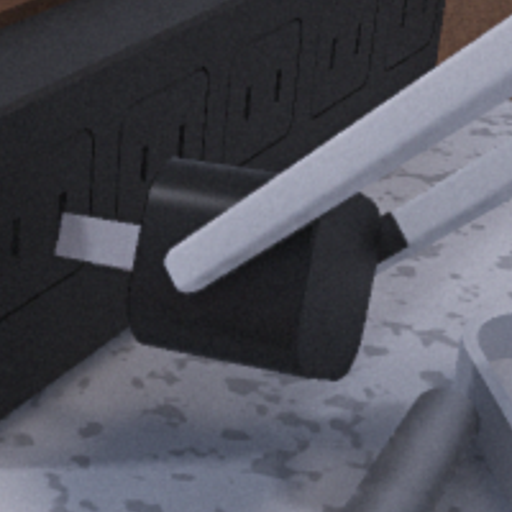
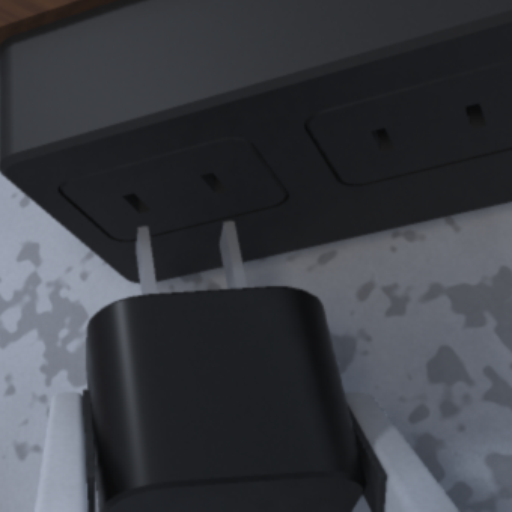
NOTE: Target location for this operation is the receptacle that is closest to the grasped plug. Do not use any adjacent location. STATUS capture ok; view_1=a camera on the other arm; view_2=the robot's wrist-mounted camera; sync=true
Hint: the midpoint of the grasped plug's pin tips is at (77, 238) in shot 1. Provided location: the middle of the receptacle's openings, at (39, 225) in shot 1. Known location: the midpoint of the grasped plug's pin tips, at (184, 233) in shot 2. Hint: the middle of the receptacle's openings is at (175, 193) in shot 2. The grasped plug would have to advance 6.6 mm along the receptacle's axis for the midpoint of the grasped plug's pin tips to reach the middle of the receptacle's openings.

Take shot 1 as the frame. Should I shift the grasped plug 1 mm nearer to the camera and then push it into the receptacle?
Not yet. Swing the grasped plug's rear end 6° toward the bottom of the picture, pivoting on its tip. Turn it 27° anticlockwise, as seen from its rear end. Then make that move, and slide it straight in.

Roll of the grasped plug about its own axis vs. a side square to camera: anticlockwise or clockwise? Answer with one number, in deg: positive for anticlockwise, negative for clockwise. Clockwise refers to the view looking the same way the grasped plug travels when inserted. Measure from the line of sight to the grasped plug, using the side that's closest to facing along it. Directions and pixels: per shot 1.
-2

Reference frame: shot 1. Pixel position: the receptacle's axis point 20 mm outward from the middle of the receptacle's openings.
(153, 259)

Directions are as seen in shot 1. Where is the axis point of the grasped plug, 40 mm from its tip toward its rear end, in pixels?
(330, 283)

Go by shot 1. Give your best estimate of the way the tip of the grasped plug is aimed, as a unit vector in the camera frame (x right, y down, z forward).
[-0.89, -0.18, 0.41]

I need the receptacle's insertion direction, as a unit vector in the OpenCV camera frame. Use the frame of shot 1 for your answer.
[-0.85, -0.28, 0.44]

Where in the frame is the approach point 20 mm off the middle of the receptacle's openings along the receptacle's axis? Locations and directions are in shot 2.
(187, 318)

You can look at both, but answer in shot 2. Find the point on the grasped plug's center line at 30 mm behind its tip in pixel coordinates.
(215, 428)

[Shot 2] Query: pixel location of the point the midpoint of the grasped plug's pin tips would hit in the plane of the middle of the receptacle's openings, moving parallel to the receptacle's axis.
(179, 194)

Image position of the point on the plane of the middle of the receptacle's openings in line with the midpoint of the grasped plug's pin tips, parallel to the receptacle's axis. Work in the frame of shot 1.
(41, 228)
